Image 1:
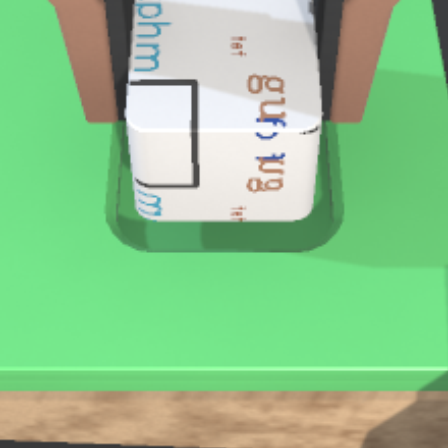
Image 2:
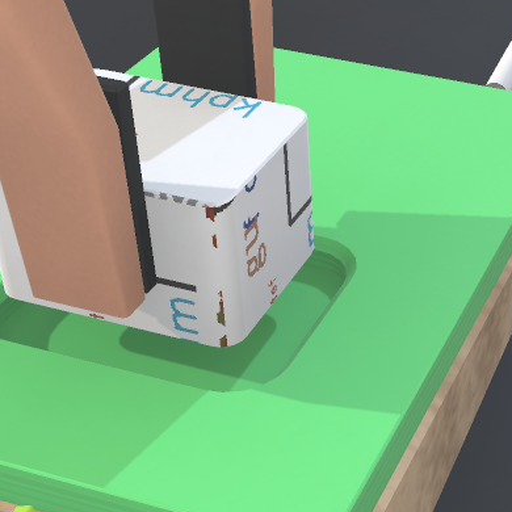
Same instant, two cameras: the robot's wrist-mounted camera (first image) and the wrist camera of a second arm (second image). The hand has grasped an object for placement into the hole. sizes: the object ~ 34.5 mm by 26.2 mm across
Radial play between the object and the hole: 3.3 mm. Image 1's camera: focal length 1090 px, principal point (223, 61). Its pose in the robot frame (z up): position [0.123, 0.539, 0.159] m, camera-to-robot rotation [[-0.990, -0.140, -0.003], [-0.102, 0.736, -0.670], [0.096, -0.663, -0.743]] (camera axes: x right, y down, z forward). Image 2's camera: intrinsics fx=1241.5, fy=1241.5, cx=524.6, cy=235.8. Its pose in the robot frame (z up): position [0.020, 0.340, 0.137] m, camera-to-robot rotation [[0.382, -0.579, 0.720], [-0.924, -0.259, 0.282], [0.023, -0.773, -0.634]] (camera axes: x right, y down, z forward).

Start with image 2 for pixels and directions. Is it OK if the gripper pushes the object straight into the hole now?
Yes. It's lined up and straight, so slide it straight in.
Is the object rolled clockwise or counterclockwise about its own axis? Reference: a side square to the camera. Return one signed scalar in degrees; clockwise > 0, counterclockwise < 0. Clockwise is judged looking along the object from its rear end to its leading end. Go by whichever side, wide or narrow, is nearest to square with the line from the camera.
34.1
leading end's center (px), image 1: (224, 128)
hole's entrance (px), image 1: (224, 132)
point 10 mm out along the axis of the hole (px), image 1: (224, 92)
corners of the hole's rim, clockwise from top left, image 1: (128, 38), (320, 37), (337, 244), (112, 244)
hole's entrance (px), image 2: (174, 285)
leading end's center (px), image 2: (165, 268)
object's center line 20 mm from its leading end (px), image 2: (147, 140)
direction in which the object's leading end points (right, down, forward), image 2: [-0.05, 0.83, 0.56]
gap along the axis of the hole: 3 mm
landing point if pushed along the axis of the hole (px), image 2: (167, 283)
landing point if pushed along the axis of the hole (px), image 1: (224, 138)
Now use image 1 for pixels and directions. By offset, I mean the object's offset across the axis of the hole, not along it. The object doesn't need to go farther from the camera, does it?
Yes, it does.
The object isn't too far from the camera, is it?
No, it isn't.
